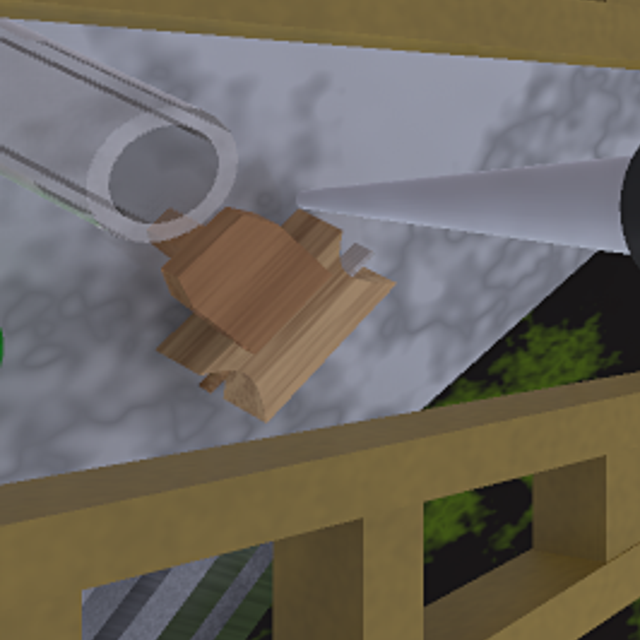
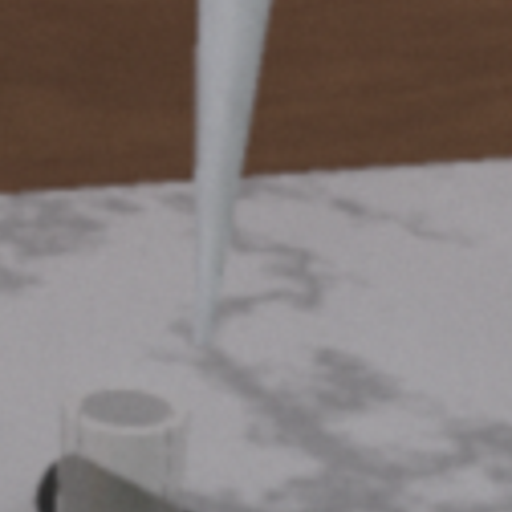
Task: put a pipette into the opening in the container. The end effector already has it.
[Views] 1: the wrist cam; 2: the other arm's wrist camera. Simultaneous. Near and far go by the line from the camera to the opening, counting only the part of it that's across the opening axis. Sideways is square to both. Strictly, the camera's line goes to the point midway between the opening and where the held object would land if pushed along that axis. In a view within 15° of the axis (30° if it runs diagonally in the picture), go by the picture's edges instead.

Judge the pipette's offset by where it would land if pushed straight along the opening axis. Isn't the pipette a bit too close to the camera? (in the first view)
No

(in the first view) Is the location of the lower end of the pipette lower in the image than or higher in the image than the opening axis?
Higher

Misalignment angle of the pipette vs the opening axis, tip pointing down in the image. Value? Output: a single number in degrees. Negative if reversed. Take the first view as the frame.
15.1

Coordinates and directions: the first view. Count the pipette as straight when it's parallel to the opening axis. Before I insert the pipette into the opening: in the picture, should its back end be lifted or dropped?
Dropped

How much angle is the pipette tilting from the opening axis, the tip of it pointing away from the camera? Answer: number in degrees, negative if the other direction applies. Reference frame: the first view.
11.9
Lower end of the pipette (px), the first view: [304, 199]
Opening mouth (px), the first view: [165, 174]
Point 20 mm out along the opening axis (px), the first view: [294, 239]
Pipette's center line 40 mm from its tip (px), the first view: [575, 203]
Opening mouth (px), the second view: [126, 408]
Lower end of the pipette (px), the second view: [201, 344]
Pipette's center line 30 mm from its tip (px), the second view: [226, 85]
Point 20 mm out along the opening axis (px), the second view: [136, 250]
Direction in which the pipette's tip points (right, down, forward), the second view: [-0.10, 0.99, 0.12]
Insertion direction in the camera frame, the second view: [-0.09, 0.89, 0.44]
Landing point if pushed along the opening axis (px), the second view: [195, 419]
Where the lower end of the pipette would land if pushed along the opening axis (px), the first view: [245, 170]

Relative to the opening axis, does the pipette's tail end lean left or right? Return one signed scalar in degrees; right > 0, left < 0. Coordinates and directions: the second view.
1.1
